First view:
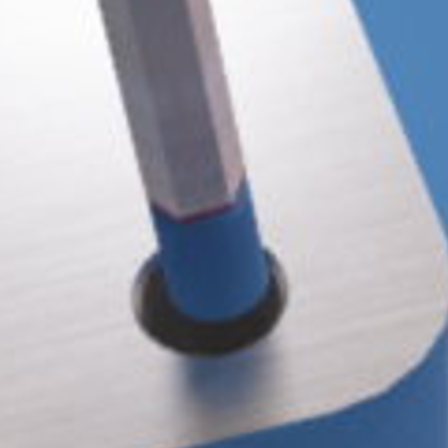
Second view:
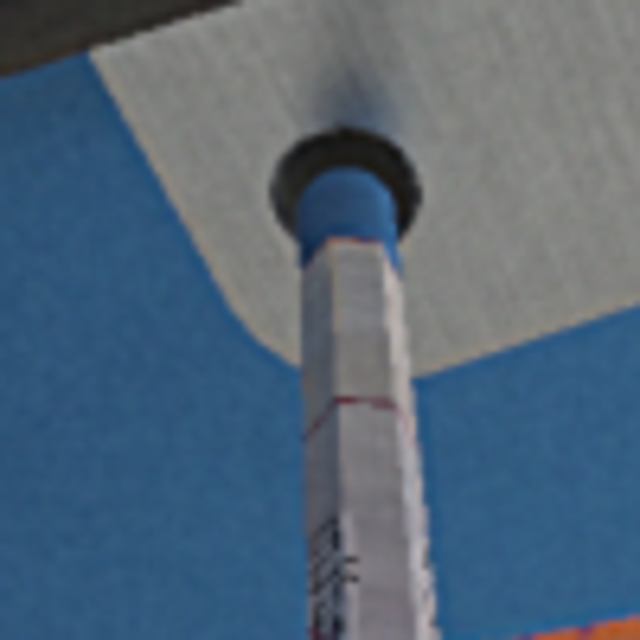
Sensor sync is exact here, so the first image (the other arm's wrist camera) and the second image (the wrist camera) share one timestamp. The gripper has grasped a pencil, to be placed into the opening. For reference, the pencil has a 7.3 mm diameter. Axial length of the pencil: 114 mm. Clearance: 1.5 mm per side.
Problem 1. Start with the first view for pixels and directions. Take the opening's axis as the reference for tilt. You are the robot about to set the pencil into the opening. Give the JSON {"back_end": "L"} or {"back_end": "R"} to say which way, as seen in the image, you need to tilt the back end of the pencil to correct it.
{"back_end": "R"}

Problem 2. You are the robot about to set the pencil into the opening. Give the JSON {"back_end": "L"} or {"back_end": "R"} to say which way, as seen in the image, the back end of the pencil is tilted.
{"back_end": "L"}

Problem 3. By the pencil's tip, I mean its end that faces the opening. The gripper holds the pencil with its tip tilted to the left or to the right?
The tip is tilted to the right.

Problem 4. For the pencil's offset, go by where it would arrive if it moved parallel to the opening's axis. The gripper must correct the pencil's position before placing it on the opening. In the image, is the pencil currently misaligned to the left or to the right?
To the right

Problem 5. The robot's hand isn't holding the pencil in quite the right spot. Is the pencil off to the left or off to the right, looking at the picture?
It's off to the right.

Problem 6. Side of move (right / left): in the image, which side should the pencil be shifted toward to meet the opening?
Left

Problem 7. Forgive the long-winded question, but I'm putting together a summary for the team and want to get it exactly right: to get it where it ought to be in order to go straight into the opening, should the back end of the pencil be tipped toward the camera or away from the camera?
Toward

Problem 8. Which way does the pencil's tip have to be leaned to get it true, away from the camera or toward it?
Away
